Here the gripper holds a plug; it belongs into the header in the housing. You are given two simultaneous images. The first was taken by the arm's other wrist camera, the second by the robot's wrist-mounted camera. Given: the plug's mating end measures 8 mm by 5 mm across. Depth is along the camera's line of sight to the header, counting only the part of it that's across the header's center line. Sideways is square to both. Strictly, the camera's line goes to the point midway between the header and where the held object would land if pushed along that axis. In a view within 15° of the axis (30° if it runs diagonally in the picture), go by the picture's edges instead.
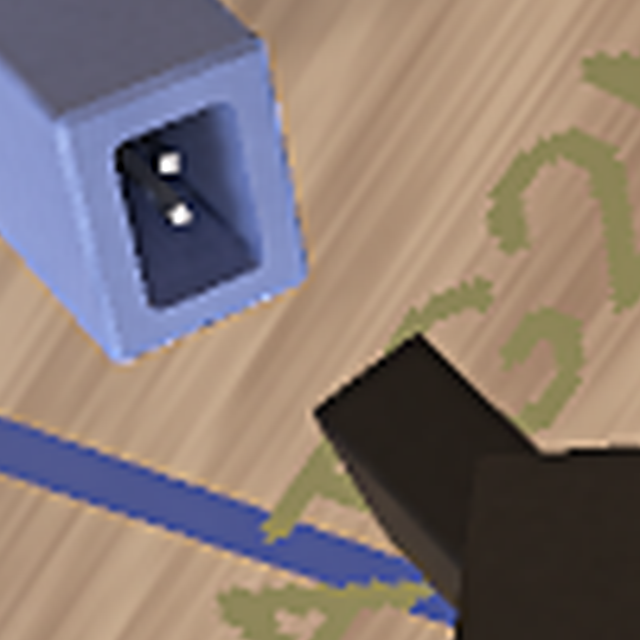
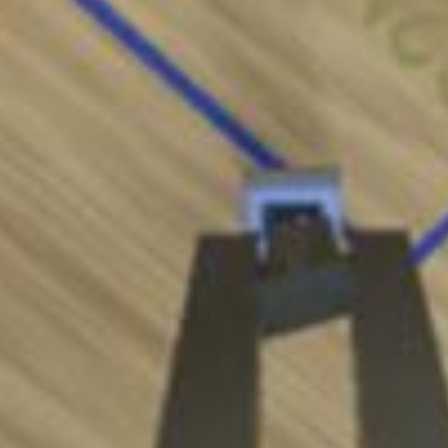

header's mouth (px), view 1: (190, 207)
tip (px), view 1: (401, 435)
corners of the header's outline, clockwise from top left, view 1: (110, 146), (232, 96), (267, 265), (150, 316)
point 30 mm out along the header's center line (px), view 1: (588, 615)
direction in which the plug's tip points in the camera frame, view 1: [-0.55, -0.52, 0.65]
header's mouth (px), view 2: (292, 222)
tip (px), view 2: (303, 243)
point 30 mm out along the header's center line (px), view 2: (291, 272)
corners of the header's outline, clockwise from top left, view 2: (259, 202), (324, 201), (325, 242), (260, 243)
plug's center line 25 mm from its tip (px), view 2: (304, 293)
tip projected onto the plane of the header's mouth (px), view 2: (303, 219)
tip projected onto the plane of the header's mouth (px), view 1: (204, 232)
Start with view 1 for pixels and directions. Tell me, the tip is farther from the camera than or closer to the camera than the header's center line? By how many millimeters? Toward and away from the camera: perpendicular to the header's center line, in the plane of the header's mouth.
farther, 1 mm
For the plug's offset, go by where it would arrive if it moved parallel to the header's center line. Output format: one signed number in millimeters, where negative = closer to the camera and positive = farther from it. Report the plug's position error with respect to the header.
1
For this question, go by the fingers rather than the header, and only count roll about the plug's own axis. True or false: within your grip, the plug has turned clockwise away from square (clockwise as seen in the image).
False
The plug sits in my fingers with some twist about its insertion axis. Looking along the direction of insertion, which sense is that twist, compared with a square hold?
Counterclockwise
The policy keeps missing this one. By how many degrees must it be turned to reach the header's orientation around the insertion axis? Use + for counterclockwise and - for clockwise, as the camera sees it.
-15°
